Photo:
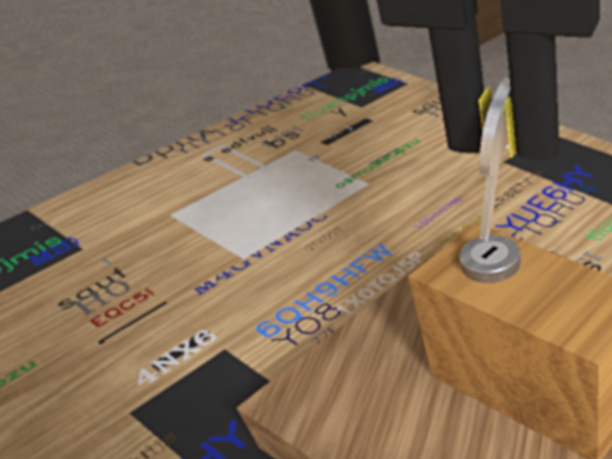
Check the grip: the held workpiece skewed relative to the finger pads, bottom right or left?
Left
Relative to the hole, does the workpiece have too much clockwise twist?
No.
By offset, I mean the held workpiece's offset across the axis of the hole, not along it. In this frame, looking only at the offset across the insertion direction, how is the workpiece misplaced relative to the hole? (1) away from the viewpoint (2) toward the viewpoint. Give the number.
2
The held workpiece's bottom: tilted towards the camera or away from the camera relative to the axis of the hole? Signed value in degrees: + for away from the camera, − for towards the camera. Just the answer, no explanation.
11
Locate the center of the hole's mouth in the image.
(489,252)
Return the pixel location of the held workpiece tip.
(484,237)
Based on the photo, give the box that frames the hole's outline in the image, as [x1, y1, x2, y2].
[479, 245, 499, 259]
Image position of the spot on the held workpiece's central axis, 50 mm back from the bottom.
(499,118)
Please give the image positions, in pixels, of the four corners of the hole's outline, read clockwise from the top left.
(479,256), (493,245), (499,248), (485,259)
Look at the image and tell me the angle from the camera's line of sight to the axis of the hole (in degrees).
53°
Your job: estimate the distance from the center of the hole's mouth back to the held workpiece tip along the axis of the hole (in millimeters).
8.5 mm
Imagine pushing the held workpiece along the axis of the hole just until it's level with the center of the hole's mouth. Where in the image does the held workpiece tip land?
(487,256)
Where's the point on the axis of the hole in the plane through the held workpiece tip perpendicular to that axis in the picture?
(487,233)
